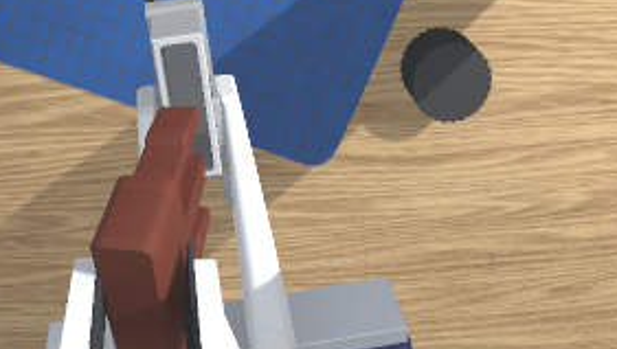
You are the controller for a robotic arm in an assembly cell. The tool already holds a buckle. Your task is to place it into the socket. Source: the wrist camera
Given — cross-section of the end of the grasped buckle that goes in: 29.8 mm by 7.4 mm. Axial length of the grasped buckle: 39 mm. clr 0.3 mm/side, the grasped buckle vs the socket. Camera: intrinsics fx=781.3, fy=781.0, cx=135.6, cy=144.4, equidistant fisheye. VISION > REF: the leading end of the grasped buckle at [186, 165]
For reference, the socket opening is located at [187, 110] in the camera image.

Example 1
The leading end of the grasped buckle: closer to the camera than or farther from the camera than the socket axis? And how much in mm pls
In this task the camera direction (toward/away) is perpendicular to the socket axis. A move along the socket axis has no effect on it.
Farther, 2.0 mm
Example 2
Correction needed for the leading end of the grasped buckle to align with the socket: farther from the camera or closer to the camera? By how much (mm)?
Closer, 2.0 mm
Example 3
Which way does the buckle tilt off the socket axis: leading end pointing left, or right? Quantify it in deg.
Right, 14 degrees
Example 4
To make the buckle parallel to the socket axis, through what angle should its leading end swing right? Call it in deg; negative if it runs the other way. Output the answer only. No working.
-14
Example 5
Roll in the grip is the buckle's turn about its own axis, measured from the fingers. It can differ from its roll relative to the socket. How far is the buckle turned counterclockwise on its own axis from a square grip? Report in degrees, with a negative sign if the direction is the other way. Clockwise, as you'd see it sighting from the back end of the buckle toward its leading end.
8
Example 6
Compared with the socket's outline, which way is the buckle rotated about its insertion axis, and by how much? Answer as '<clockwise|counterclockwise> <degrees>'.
clockwise 3
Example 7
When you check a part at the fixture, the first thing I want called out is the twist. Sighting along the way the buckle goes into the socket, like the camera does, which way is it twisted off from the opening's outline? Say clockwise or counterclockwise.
clockwise
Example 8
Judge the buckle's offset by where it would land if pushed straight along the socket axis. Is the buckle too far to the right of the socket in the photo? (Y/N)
N
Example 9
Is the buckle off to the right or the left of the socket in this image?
The left
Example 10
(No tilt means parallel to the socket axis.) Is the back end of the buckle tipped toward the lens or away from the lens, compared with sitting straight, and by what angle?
Away from the lens, 14°
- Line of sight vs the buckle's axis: 40 degrees
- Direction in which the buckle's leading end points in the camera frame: [0.24, -0.60, 0.76]
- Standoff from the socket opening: 24.5 mm
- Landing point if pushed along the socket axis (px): [182, 119]
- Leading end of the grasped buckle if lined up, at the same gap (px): [191, 154]
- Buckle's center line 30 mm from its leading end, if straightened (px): [191, 243]
